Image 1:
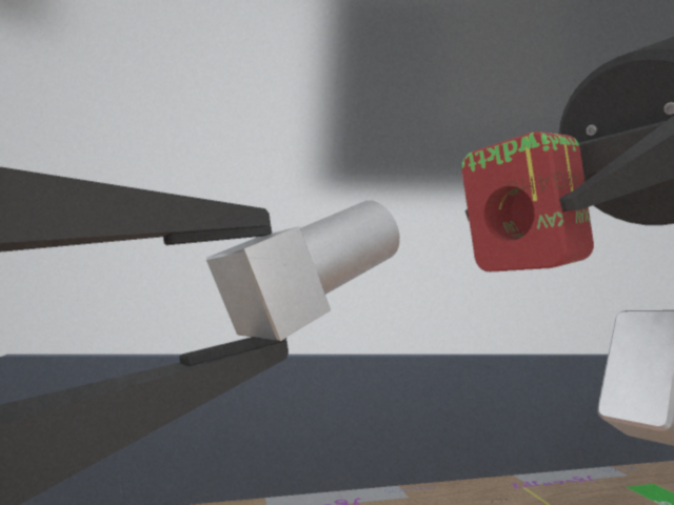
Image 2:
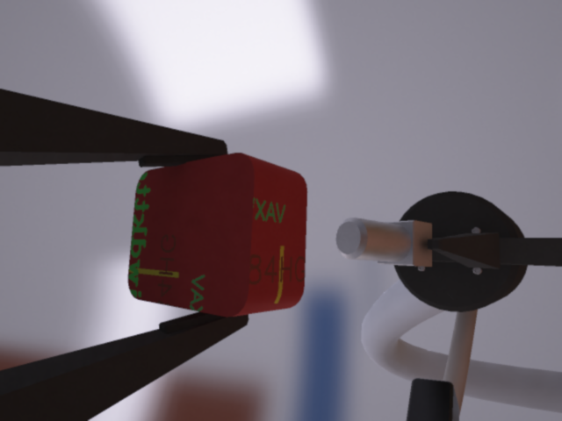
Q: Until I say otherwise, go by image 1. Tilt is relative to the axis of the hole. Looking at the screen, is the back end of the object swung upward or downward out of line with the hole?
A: downward
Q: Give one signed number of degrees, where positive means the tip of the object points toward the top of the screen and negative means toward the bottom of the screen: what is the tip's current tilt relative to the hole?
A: 15
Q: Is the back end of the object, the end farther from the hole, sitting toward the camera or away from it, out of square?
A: Toward the camera
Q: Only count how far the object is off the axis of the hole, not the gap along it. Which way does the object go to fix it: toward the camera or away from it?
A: Toward the camera, 3.4 mm.
